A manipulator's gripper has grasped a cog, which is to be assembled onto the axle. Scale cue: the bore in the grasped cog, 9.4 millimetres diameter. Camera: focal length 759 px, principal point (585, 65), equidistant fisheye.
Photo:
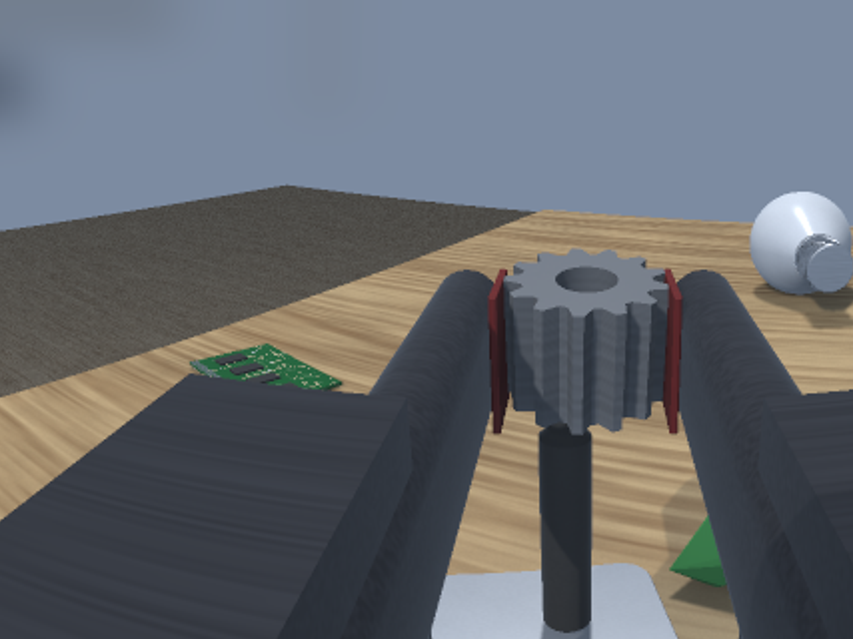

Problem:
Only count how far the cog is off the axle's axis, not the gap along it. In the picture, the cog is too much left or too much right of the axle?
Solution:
Too much right
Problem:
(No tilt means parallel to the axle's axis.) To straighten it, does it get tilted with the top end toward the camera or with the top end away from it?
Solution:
Top away
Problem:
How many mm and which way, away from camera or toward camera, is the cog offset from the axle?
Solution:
4.2 mm toward the camera.
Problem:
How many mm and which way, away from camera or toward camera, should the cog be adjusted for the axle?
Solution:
4.2 mm away from the camera.
